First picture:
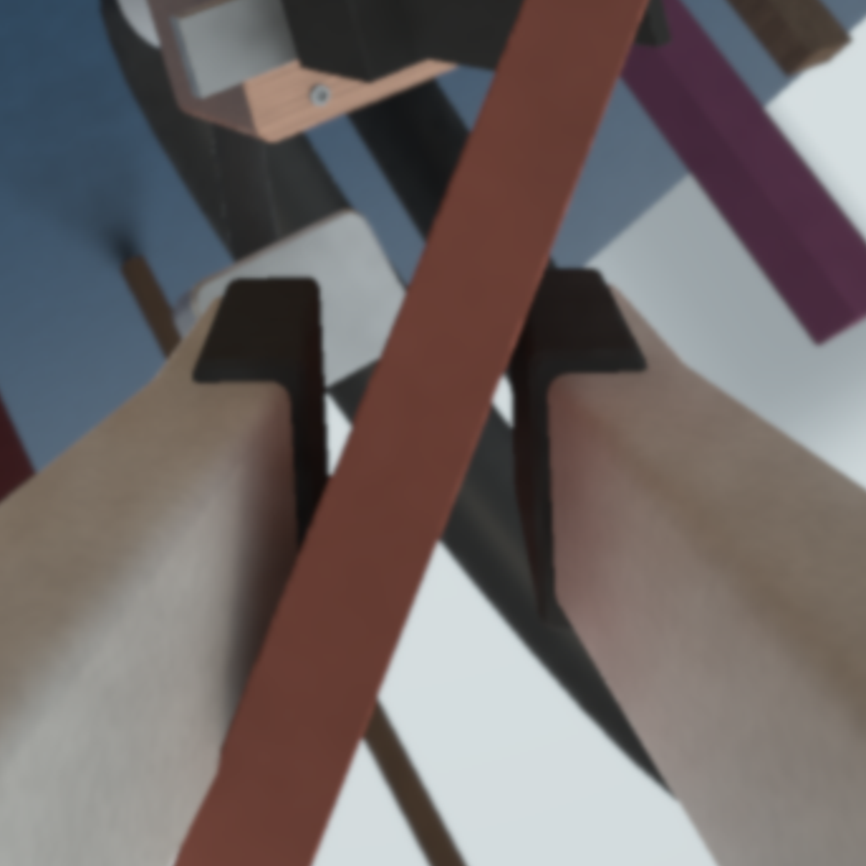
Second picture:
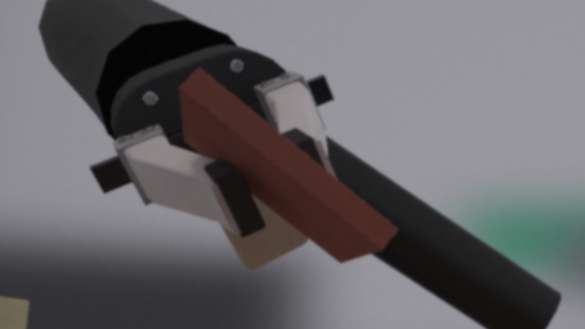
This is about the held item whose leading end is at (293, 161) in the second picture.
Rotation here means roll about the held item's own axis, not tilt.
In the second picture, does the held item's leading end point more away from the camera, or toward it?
Toward
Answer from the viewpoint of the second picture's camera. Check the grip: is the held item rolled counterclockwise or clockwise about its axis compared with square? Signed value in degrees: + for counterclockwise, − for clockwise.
25
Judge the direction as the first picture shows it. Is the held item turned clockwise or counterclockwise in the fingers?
Clockwise
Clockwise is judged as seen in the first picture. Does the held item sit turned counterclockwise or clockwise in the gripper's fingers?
Clockwise
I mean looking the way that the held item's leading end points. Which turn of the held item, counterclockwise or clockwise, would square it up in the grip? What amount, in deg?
Counterclockwise, 25°
